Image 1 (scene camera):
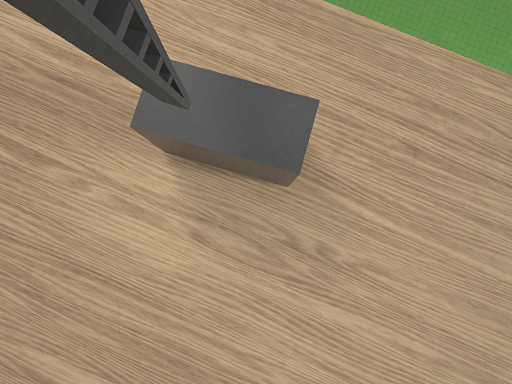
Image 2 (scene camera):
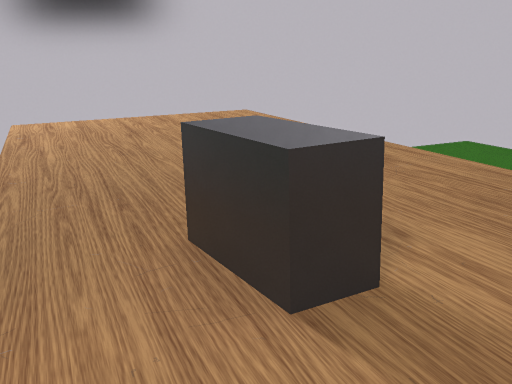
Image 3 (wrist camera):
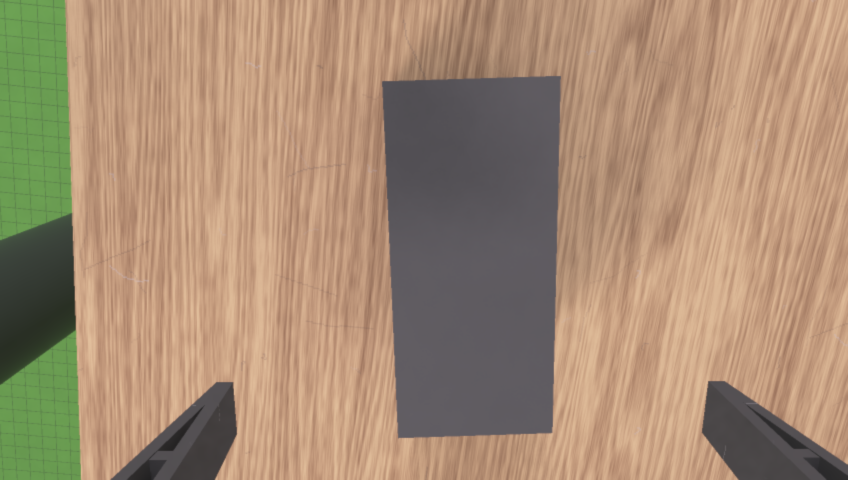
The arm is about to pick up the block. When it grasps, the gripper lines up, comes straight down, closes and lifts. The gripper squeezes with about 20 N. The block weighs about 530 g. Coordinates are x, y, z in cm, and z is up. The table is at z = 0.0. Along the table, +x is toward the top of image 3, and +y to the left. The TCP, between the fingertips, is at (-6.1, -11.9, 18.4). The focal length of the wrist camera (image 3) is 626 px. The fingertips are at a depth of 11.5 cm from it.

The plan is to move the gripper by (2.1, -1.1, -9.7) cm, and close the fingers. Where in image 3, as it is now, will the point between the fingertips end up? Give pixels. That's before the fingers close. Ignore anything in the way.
(480, 199)

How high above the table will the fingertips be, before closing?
8.7 cm

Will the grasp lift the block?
No.
